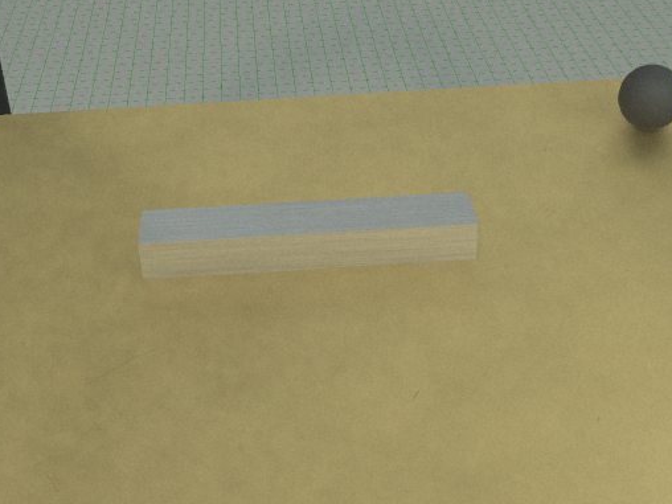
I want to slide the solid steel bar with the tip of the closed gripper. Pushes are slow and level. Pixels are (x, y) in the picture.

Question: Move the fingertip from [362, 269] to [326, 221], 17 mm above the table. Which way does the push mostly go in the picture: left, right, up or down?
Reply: up

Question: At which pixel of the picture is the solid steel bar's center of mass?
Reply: [309, 234]

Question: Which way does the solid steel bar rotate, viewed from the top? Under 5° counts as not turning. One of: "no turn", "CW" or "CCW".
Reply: CCW
